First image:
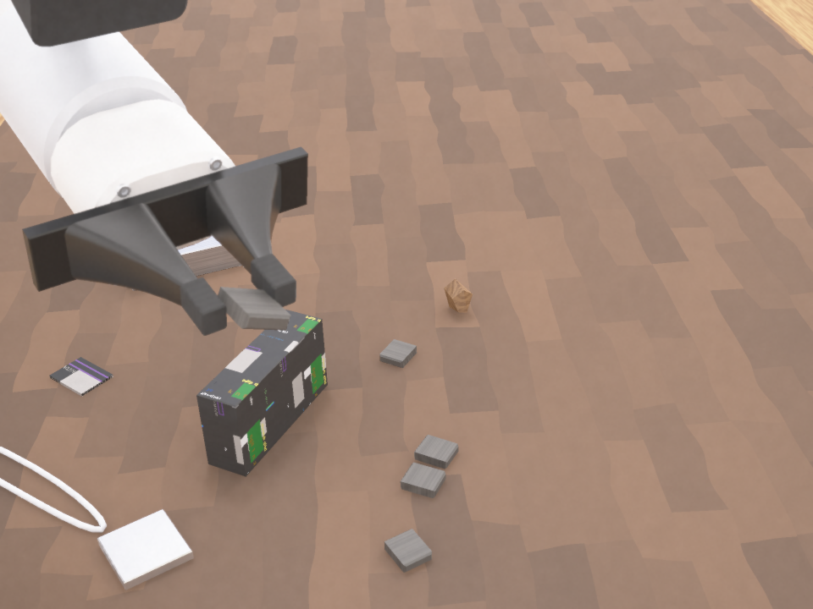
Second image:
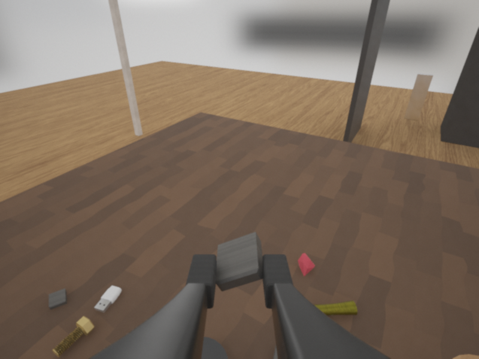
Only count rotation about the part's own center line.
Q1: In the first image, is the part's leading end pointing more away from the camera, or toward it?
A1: toward
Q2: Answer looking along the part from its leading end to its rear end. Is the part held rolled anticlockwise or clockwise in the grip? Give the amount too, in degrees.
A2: clockwise, 25 degrees
